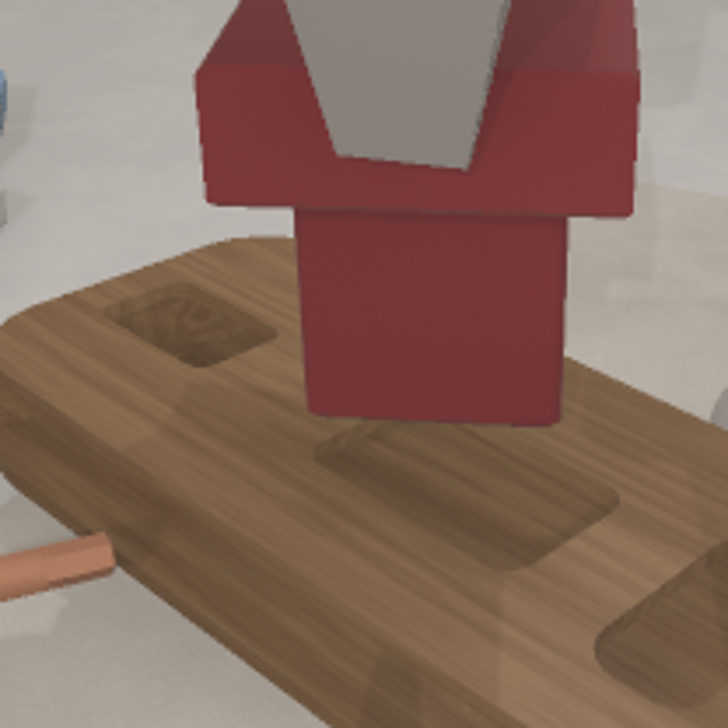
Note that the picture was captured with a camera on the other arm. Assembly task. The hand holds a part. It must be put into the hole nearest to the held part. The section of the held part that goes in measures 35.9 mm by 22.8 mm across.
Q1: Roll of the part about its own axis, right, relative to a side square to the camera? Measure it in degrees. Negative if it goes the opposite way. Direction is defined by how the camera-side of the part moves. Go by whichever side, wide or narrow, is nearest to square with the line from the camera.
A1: -6
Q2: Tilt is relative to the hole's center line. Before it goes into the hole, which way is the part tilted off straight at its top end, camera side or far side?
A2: Camera side
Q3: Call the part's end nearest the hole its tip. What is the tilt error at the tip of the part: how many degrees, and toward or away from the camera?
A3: 4° away from the camera
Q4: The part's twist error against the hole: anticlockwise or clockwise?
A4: The twist error is anticlockwise.
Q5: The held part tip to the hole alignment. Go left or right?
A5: right
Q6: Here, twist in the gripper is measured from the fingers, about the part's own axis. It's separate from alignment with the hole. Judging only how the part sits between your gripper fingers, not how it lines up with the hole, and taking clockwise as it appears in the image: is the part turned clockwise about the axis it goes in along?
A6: No
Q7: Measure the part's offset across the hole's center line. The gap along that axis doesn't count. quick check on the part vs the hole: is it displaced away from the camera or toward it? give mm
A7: away from the camera, 4.1 mm
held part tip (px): (438, 381)
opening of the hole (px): (463, 475)
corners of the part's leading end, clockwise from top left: (335, 339), (555, 348), (552, 428), (313, 416)
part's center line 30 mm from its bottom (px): (436, 197)
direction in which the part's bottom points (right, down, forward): [0.03, 0.88, 0.48]
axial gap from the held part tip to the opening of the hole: 0.0131 m
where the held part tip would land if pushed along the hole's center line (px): (433, 457)
